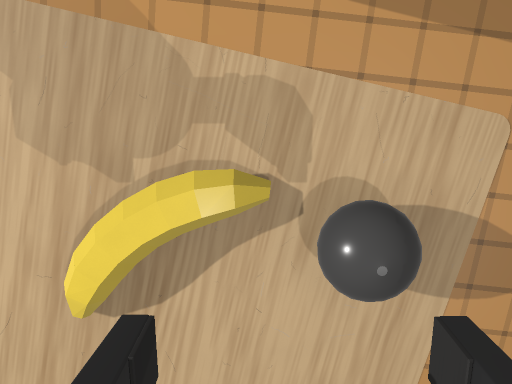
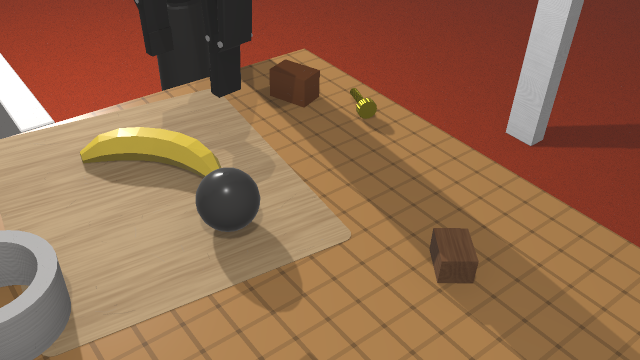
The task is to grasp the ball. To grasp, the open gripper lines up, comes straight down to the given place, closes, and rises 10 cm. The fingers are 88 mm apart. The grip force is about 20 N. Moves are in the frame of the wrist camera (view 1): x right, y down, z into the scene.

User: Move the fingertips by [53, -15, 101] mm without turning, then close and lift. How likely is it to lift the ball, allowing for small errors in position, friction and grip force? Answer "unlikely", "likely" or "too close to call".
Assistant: likely

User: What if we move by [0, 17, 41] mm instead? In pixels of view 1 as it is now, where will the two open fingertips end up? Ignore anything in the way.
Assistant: [180, 349] and [388, 350]

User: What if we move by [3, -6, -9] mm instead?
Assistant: [159, 338] and [453, 340]

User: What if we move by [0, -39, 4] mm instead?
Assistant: [159, 223] and [425, 223]
